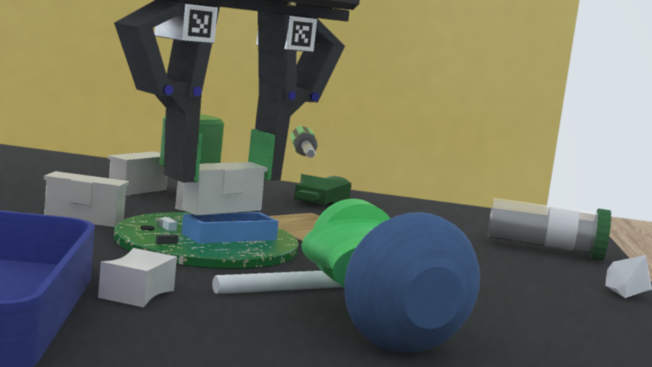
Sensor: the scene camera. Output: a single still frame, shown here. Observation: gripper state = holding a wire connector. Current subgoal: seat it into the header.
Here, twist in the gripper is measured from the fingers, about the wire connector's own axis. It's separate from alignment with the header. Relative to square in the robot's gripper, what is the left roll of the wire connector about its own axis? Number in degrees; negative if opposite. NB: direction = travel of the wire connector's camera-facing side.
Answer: 0

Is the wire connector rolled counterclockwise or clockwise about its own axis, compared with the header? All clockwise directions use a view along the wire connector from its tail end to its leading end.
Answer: counterclockwise

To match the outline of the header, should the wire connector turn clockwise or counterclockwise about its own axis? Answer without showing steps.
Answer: clockwise

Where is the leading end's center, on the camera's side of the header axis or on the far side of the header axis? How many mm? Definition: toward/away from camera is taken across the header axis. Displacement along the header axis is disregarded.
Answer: Unclear from this view: somewhere between 6.0 mm to the camera's side and 5.0 mm to the far side. A closer look or another angle would help.

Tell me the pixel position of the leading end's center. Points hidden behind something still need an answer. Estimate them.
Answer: [222, 209]

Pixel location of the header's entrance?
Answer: [231, 217]

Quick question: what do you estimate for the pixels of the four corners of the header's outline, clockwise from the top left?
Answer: [189, 215], [258, 213], [272, 220], [202, 222]

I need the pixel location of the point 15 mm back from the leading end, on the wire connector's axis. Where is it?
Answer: [224, 180]

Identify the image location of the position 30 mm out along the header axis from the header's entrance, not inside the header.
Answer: [237, 158]

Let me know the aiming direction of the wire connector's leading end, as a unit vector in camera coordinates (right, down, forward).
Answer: [-0.10, 0.98, 0.19]

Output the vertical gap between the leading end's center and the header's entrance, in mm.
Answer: 3.4

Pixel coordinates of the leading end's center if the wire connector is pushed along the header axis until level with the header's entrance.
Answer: [221, 216]
